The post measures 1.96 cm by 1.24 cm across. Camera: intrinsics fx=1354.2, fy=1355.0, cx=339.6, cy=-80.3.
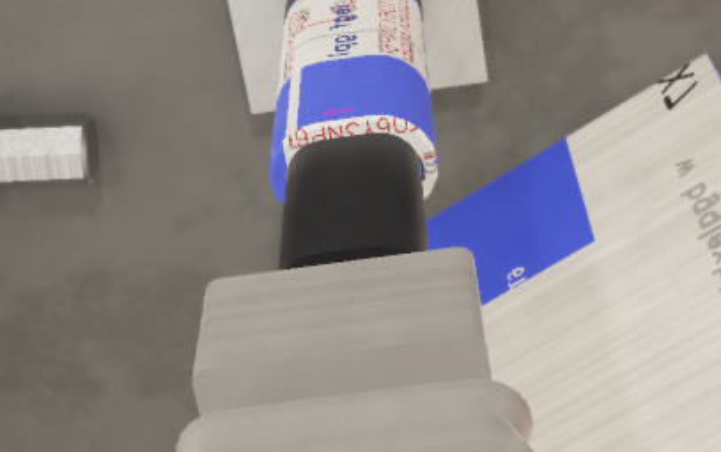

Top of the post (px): (353, 290)
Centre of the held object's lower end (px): (353, 345)
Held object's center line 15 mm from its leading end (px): (353, 436)
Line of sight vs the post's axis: 36.8°
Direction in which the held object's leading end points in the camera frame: [0.00, -0.37, 0.93]
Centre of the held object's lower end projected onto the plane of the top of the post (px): (353, 289)
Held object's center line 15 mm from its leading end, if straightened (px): (353, 437)
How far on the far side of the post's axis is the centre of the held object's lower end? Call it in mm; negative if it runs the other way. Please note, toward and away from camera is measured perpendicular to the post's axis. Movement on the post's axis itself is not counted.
-0.2
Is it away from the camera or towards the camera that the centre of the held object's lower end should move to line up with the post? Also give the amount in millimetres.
Away, 0.2 mm
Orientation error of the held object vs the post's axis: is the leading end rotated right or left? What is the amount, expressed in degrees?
Left, 0.3°
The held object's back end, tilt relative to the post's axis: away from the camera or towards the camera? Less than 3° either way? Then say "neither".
neither
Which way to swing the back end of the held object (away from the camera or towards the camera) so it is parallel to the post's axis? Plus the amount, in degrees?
0.0°
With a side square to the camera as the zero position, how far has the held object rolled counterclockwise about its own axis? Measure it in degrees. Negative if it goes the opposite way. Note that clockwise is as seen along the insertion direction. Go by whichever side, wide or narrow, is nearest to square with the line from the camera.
8.5
